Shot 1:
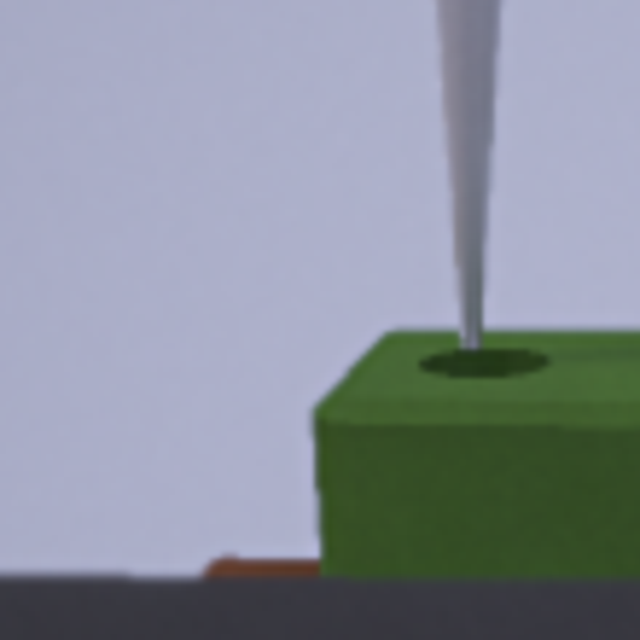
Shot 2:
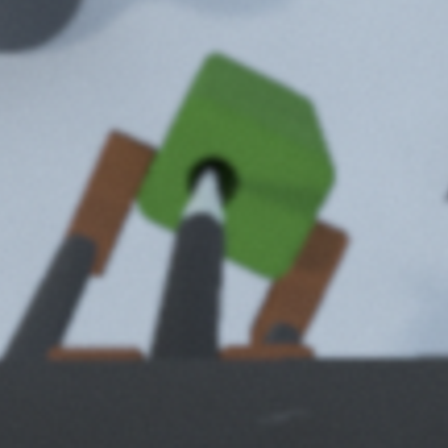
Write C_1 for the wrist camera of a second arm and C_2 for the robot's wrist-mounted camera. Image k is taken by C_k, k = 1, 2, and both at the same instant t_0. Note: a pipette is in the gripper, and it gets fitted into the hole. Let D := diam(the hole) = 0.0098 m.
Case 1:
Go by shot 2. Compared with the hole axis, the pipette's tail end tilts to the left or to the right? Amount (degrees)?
0°

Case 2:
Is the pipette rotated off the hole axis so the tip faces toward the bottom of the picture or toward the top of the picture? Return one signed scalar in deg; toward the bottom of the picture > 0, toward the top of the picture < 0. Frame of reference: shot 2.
-1

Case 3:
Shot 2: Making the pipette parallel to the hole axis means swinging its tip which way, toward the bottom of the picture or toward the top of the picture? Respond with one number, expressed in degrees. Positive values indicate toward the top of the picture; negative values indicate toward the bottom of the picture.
-1

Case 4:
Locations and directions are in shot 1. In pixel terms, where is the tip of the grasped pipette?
(471, 347)

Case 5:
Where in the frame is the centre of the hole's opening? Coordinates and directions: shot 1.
(485, 362)

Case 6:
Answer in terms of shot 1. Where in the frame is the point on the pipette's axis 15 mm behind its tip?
(469, 146)

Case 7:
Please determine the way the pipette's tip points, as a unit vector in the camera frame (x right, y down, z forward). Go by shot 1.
[-0.01, 0.96, 0.28]

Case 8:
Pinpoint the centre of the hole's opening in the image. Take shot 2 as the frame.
(212, 182)

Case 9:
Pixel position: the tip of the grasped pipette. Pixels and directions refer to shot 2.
(209, 176)

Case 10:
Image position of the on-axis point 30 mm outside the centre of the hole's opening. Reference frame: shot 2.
(206, 217)

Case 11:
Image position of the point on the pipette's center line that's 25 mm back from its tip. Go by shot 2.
(204, 207)

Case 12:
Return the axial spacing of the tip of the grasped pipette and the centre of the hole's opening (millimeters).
1

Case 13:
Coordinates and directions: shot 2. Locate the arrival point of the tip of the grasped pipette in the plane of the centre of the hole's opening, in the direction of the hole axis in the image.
(209, 175)

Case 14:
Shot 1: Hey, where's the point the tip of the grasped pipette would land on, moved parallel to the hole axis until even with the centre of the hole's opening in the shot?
(472, 359)
